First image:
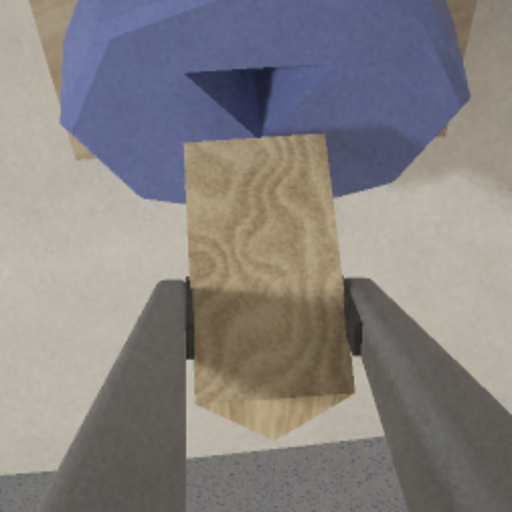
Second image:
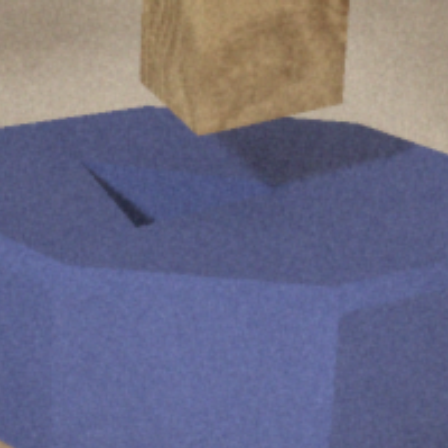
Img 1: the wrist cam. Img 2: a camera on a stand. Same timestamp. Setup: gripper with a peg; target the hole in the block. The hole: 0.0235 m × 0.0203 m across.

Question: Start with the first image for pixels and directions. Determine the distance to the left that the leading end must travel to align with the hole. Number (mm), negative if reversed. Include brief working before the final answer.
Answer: Leading end at (254, 160), hole at (260, 94)
Gap along the axis ≈ 9.0 mm
Pushed straight in, it lands at (250, 113)
Its miss has a component of 11.3 px to the left
Scale that way ≈ 6.26 px/mm
Offset = 11.3 / 6.26 = 1.8 mm
Final answer: -1.8
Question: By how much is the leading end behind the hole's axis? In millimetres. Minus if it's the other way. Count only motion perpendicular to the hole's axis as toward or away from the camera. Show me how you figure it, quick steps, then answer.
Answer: The first image: leading end at (254, 160), hole at (260, 94)
The second image: leading end at (227, 106), hole at (170, 190)
Let g be the gap along the axis, d the offset away from the first image's camera, and s the offset to the right in the first image
s ≈ -1.8 mm
In the first image it looks 10.2 mm out along the axis: 0.8 g + 0.59 d = 10.2
In the second image it looks 5.4 mm across the axis (right is positive): 0.95 d - 0.32 s = 5.4
Solving: g = 9.0 mm, d = 5.1 mm
Final answer: 5.1
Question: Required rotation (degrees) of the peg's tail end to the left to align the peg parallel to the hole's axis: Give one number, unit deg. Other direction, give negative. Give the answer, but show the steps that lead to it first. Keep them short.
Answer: Leading end at (254, 160)
30 mm back along its center line: (269, 336)
If it were straight, that would be at (268, 336)
The difference has a component of 0.8 px to the right
At about 6.96 px/mm, that's 0.8 / 6.96 = 0.1 mm
Its tail end leans asin(0.1 / 30) = 0° that way
Final answer: 0
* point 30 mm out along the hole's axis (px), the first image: (275, 263)
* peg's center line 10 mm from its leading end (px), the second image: (231, 5)
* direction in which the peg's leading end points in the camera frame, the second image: [-0.07, 0.90, 0.43]
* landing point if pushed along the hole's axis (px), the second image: (222, 193)
